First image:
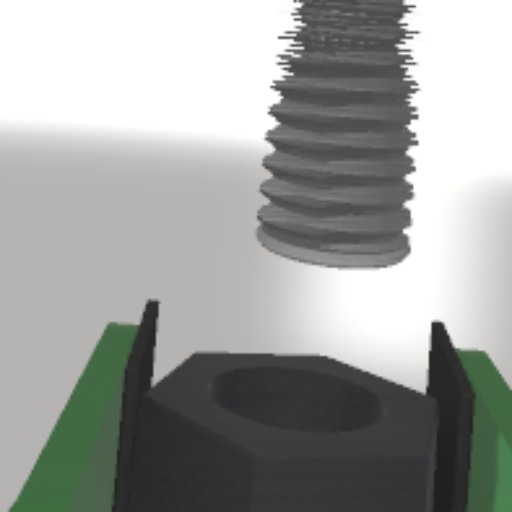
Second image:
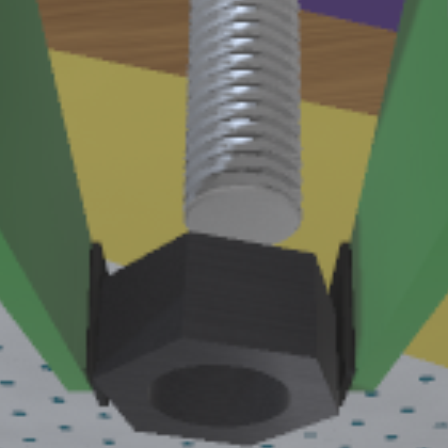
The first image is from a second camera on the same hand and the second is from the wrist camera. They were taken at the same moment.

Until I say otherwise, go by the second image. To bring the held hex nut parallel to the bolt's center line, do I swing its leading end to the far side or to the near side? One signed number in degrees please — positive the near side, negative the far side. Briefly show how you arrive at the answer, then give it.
If it were straight, the held hex nut would be seen about 64° from end-on
It's seen about 59° from end-on
Its tail end leans 64 - 59 = 5° to the near side, so its leading end points to the far side
Answer: 5
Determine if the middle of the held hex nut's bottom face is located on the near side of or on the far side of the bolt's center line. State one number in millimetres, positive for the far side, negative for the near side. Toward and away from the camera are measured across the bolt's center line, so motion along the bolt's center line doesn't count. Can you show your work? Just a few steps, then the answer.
The second image: leading end at (222, 296), bolt at (242, 222)
The first image: leading end at (296, 396), bolt at (331, 246)
Let g be the gap along the axis, d the offset away from the second image's camera, and s the offset to the right in the second image
s ≈ -2.4 mm
In the second image it looks 8.9 mm out along the axis: 0.87 g + 0.49 d = 8.9
In the first image it looks 13.3 mm out along the axis: 0.97 g - 0.25 d - 0.02 s = 13.3
Solving: g = 12.6 mm, d = -4.2 mm
Answer: -4.2
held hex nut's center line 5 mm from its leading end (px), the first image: (290, 455)
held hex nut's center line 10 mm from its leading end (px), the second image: (219, 369)
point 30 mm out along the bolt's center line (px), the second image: (240, 443)
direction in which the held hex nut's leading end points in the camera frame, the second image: [0.03, -0.88, 0.47]
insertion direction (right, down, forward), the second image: [0.01, -0.92, 0.39]
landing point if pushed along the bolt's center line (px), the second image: (224, 206)
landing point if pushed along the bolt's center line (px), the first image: (309, 256)
